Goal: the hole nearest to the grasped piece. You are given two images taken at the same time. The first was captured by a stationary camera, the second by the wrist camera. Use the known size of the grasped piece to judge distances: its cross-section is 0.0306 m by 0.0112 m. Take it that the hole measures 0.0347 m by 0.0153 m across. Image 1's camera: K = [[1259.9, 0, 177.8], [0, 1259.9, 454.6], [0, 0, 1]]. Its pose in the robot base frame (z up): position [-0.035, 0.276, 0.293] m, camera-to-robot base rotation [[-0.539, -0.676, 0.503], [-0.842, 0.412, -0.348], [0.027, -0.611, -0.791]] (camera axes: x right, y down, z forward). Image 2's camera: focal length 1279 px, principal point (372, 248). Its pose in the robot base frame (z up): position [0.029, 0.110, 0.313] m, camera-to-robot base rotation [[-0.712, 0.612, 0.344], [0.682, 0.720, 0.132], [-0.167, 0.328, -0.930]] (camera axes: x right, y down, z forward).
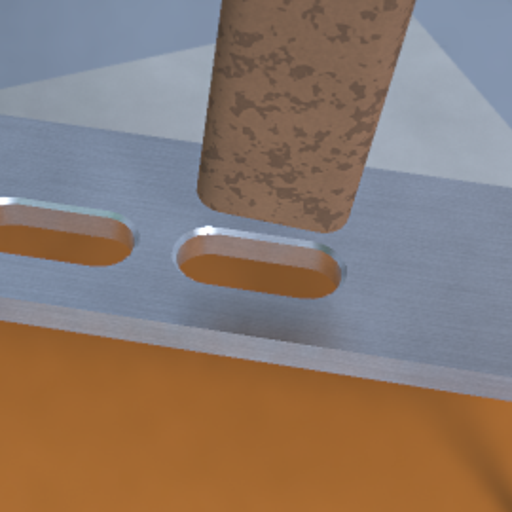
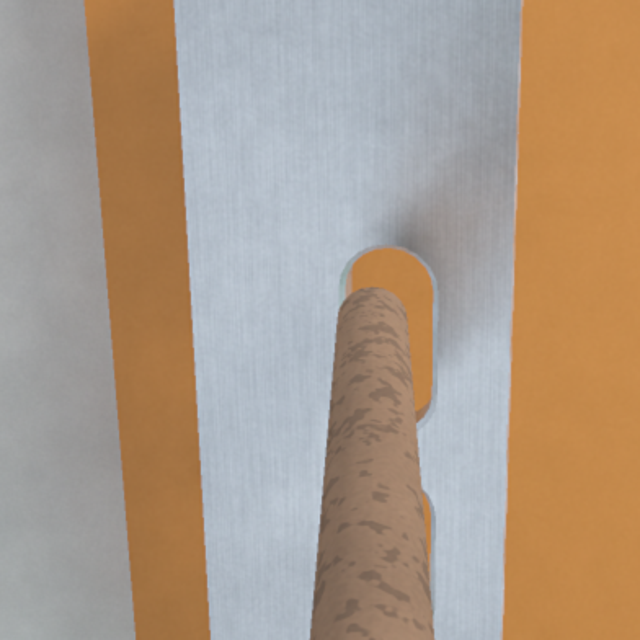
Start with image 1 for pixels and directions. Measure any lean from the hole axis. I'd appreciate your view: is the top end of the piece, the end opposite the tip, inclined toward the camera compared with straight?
Yes

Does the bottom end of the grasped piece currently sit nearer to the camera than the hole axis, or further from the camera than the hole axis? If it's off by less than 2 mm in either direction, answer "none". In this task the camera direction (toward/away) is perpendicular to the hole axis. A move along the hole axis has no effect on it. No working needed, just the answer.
none

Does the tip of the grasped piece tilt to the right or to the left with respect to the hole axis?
Left

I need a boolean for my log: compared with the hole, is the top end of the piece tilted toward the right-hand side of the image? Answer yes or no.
yes

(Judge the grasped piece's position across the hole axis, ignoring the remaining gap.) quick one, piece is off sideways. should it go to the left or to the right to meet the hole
to the left

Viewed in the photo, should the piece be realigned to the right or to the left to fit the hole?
Left

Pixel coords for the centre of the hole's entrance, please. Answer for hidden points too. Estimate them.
(259, 262)

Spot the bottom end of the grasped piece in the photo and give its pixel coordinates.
(273, 200)

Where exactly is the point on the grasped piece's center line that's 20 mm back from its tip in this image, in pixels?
(288, 130)

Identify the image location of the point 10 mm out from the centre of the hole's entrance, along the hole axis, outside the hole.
(263, 225)

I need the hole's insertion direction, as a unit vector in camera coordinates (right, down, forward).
[-0.03, 0.61, 0.79]

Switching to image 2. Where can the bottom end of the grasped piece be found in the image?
(372, 377)

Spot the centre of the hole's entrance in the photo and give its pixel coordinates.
(388, 343)

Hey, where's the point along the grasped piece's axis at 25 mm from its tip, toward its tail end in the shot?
(372, 439)

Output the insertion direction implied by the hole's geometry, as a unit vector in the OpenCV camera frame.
[0.17, -0.33, 0.93]

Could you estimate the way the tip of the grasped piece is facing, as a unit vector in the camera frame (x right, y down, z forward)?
[0.00, -0.26, 0.97]

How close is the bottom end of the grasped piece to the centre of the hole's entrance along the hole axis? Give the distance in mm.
17.0 mm

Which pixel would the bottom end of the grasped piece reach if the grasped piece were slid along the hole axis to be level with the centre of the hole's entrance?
(388, 336)

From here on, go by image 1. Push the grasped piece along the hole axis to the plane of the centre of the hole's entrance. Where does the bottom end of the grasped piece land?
(265, 263)
